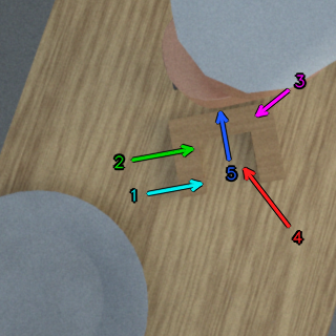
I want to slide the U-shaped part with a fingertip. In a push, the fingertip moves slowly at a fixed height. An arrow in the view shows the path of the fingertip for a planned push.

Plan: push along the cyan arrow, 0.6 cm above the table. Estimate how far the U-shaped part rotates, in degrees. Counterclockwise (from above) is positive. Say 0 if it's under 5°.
14
